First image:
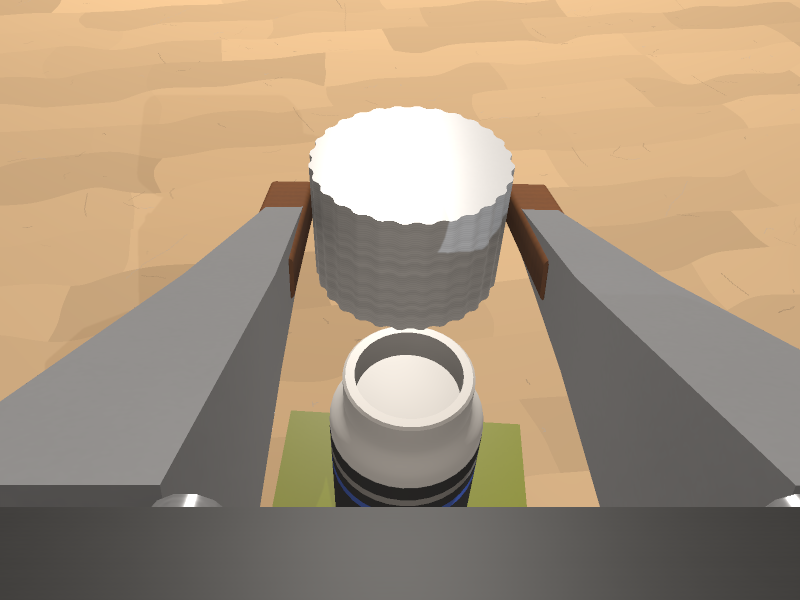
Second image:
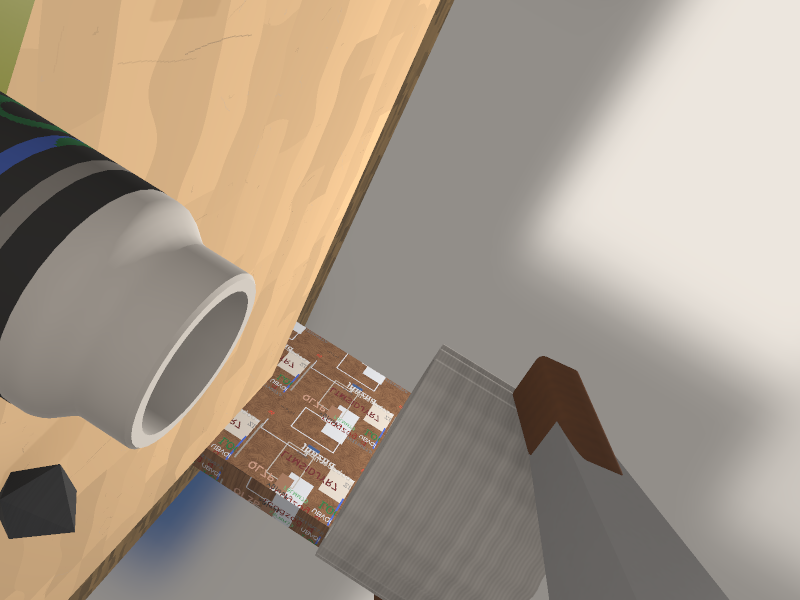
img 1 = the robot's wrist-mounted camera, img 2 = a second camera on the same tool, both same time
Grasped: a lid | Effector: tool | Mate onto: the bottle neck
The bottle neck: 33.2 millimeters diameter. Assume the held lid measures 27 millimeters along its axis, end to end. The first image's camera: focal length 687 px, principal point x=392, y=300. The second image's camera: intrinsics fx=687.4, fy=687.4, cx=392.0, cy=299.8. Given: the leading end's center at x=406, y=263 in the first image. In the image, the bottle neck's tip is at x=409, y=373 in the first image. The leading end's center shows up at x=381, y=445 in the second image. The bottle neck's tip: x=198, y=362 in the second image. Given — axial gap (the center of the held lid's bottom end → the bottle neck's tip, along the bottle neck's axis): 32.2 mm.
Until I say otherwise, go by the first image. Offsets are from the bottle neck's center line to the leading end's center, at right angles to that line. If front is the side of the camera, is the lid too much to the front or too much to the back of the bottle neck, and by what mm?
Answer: Too much to the back, 5 mm.

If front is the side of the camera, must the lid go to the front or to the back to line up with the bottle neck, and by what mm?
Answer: To the front, 5 mm.

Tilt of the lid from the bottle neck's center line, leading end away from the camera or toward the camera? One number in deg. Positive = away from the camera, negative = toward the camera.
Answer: 0
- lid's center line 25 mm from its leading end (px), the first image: x=411, y=168
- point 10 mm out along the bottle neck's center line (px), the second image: x=249, y=395
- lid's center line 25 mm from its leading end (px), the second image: x=512, y=529
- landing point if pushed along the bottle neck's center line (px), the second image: x=218, y=342
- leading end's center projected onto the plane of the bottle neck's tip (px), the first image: x=401, y=357
